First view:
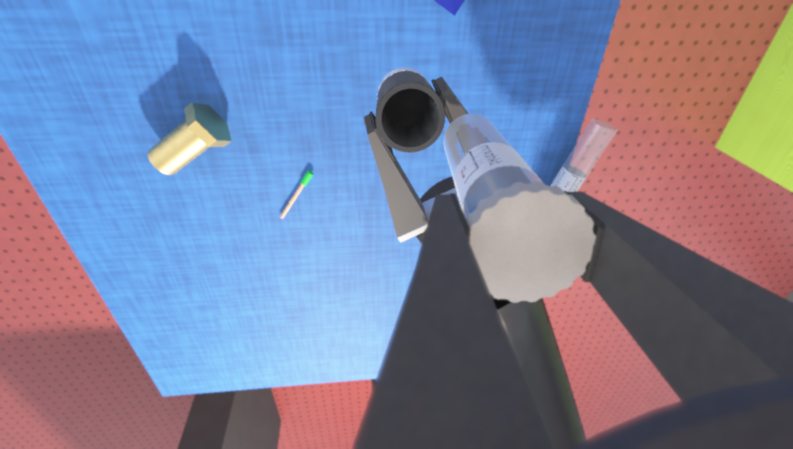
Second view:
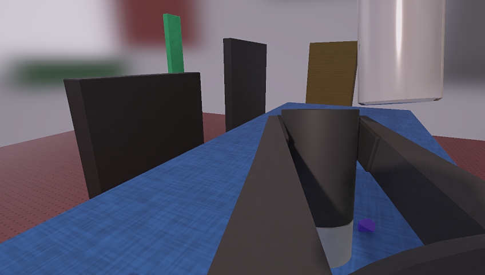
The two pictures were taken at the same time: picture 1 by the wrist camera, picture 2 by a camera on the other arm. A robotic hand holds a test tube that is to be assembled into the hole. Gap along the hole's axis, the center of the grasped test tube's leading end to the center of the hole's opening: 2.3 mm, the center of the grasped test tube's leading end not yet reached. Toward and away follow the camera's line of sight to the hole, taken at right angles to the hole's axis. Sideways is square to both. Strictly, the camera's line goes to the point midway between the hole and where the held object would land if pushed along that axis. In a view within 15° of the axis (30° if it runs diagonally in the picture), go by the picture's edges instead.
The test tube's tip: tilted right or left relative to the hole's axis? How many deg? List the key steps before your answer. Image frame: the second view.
Tip at (396, 103)
30 mm back along its center line: (397, 24)
If it were straight, that would be at (402, 23)
The difference has a component of 5.2 px left
At about 3.12 px/mm, that's 5.2 / 3.12 = 1.7 mm
Its back end leans asin(1.7 / 30) = 3° that way, so its tip points right
=> right, 3 deg
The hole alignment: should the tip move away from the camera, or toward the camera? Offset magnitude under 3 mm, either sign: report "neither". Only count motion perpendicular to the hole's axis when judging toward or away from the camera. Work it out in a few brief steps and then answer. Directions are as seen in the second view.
The second view: tip at (396, 103), hole at (318, 109)
The first view: tip at (469, 140), hole at (410, 118)
Let g be the gap along the axis, d the offset away from the second view's camera, and s the offset to the right in the second view
s ≈ 31.0 mm
In the second view it looks 2.2 mm out along the axis: 1.0 g = 2.2
In the first view it looks 19.3 mm out along the axis: 0.22 g - 0.94 d + 0.25 s = 19.3
Solving: g = 2.2 mm, d = -11.8 mm
=> away
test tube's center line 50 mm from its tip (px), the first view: (486, 171)
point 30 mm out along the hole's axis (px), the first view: (414, 133)
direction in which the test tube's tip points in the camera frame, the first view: [0.03, -0.45, 0.89]
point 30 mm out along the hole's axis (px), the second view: (321, 45)
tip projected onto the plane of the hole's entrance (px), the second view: (396, 109)
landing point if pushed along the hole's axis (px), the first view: (468, 138)
